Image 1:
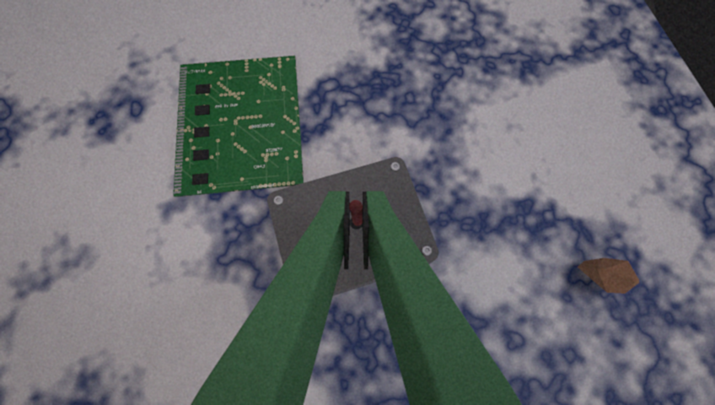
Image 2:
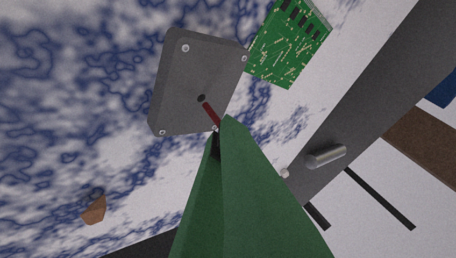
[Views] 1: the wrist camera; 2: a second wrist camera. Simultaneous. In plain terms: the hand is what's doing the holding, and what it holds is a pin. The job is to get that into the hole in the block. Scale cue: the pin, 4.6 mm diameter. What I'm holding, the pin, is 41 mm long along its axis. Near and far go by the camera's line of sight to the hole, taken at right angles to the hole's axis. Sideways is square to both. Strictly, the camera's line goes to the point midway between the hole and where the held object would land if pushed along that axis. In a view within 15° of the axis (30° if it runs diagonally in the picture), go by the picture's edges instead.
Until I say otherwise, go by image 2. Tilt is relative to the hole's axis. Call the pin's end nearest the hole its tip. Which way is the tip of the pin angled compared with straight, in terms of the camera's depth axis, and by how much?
Away from the camera, 8°
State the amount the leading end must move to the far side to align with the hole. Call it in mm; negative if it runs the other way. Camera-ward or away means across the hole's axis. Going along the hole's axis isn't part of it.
0.9
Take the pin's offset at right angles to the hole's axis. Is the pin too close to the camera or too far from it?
Too close
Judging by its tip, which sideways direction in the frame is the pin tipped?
Right
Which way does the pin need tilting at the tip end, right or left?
Left
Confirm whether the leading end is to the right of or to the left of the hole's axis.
left
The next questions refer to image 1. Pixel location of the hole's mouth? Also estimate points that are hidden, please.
(356, 222)
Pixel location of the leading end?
(357, 220)
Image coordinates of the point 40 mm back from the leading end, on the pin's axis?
(355, 206)
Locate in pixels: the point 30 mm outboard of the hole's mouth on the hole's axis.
(356, 202)
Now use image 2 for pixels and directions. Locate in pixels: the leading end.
(205, 104)
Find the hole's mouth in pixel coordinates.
(201, 98)
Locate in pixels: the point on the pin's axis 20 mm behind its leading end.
(217, 121)
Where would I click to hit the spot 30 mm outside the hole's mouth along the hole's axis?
(224, 125)
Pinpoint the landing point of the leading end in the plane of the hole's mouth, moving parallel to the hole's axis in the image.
(199, 98)
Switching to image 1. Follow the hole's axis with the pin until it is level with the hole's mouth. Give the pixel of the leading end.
(357, 225)
